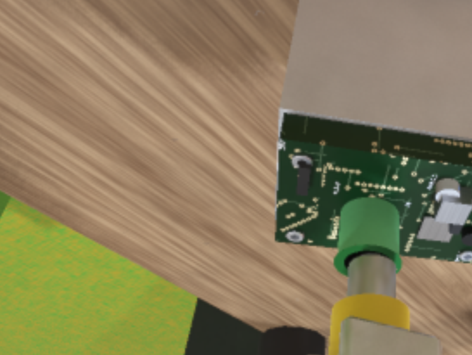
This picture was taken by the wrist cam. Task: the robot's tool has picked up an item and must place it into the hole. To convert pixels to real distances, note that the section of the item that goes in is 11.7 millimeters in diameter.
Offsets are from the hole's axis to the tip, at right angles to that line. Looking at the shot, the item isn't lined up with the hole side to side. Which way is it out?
Right
